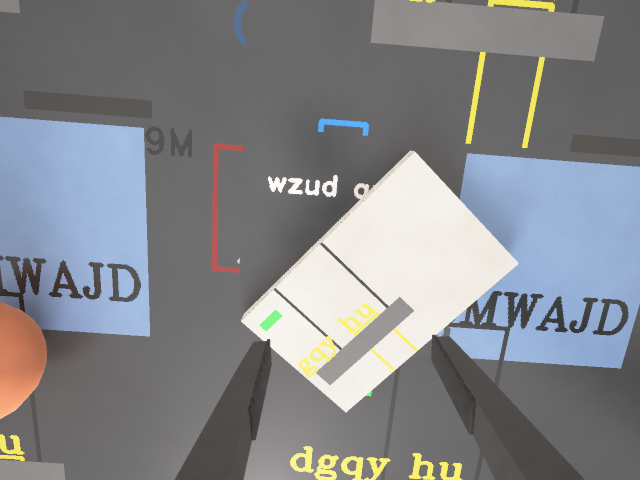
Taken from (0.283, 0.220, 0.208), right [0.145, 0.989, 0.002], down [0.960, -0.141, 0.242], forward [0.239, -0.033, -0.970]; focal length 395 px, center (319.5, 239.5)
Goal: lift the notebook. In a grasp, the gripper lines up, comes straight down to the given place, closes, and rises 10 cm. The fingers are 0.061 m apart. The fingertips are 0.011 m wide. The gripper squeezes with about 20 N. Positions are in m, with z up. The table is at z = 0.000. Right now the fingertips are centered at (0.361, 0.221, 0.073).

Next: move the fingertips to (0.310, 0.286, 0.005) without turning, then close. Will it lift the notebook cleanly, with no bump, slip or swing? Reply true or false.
false

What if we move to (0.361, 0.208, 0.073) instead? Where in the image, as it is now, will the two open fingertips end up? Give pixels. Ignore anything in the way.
(239, 356) and (398, 351)

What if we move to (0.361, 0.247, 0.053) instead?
(335, 320) and (479, 316)

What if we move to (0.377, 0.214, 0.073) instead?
(260, 391) and (416, 387)

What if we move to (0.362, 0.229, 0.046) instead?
(296, 319) and (433, 316)
